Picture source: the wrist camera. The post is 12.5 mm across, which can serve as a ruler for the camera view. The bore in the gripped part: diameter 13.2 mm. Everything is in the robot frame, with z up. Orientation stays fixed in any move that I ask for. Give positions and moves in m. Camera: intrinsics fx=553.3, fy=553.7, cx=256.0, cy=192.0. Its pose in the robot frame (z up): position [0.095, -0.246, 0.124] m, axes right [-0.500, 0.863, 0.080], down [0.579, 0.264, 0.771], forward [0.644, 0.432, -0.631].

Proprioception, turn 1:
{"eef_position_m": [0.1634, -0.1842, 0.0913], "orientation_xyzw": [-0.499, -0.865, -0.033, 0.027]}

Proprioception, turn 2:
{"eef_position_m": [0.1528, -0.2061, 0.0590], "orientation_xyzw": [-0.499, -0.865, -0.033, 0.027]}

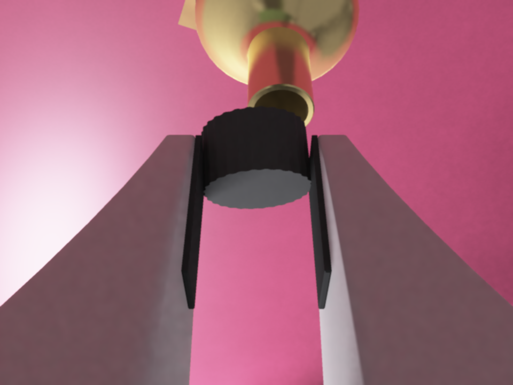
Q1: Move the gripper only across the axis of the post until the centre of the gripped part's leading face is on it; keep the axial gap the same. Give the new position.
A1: [0.1510, -0.2014, 0.0594]
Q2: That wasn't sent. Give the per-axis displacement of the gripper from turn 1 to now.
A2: [-0.0106, -0.0219, -0.0323]
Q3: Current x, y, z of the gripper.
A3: [0.1528, -0.2061, 0.0590]
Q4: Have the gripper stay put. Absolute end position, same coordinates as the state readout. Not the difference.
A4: [0.1528, -0.2061, 0.0590]
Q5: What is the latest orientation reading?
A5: [-0.499, -0.865, -0.033, 0.027]
